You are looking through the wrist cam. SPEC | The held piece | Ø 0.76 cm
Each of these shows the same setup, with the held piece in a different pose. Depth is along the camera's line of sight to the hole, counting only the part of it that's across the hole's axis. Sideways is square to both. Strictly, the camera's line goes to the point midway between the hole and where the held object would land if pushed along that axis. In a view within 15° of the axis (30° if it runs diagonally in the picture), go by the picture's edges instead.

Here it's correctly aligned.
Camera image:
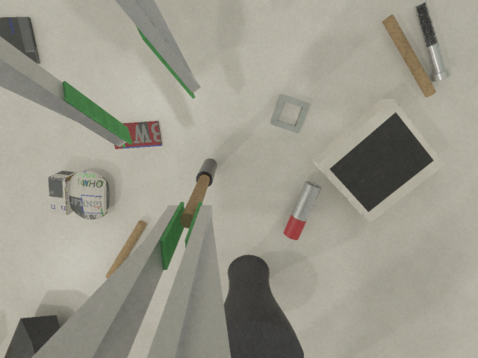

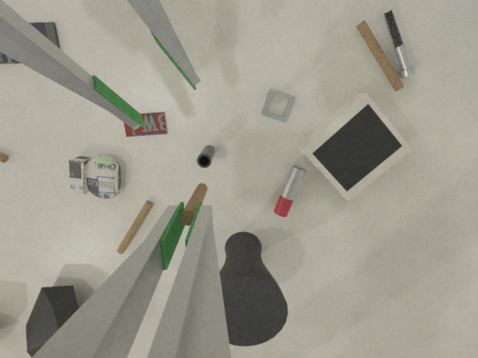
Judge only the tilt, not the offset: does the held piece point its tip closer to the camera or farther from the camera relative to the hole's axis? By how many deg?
Farther, 7°
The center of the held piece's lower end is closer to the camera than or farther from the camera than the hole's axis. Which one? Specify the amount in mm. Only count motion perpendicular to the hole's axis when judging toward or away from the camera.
Farther, 9 mm
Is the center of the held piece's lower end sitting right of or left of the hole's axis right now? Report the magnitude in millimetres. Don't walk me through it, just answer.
Right, 7 mm
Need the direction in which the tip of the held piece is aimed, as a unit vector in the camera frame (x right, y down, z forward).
[-0.03, -0.18, 0.98]
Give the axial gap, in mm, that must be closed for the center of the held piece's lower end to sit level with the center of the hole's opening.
Hard to tell from this far: roughly 29 to 53 mm. A closer look would settle it.

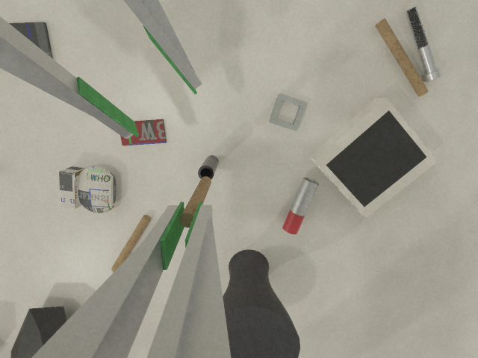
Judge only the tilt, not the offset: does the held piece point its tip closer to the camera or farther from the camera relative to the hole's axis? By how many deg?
0°
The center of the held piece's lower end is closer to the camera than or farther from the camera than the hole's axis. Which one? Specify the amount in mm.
Farther, 2 mm
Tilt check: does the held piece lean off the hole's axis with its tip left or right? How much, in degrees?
0°
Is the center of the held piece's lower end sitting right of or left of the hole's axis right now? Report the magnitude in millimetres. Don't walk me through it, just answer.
Right, 3 mm
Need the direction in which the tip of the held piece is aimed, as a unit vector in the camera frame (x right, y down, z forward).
[0.02, -0.27, 0.96]
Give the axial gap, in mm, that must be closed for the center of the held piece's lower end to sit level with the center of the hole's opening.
Hard to tell from this far: roughly 4 to 26 mm. A closer look would settle it.
